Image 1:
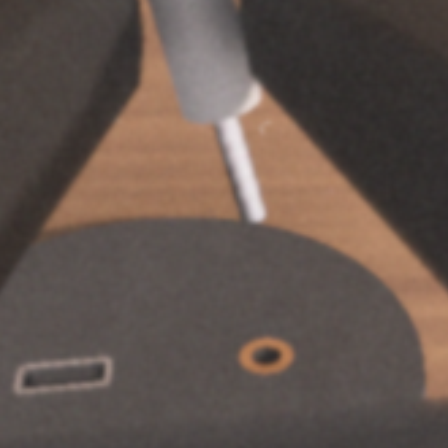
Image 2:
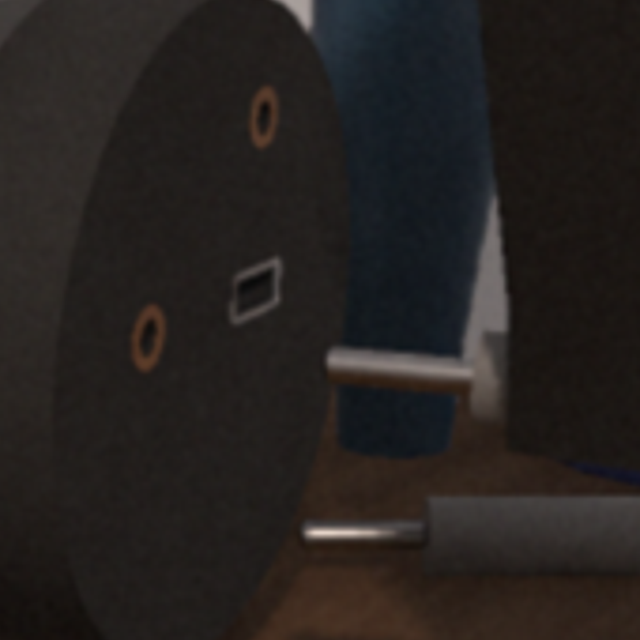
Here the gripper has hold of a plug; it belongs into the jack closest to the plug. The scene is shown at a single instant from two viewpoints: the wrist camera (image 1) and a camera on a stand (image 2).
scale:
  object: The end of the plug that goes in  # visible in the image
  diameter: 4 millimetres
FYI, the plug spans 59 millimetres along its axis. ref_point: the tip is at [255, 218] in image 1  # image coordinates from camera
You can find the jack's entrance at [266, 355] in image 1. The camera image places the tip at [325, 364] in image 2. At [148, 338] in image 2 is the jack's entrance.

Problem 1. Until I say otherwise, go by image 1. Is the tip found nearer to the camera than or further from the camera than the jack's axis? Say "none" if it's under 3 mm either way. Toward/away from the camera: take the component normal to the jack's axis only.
none

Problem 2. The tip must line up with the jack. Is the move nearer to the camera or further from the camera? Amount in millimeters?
nearer, 0.2 mm

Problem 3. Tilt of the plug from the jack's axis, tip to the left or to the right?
right
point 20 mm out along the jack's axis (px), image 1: [256, 235]
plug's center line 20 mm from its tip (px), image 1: [217, 90]
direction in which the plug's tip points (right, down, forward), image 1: [0.26, 0.92, 0.29]
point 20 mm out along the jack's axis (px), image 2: [305, 359]
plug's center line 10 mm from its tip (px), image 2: [411, 372]
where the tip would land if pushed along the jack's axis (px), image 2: [148, 339]
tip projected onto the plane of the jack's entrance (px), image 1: [266, 355]

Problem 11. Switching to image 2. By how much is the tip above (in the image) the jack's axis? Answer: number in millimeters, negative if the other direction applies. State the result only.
-0.2
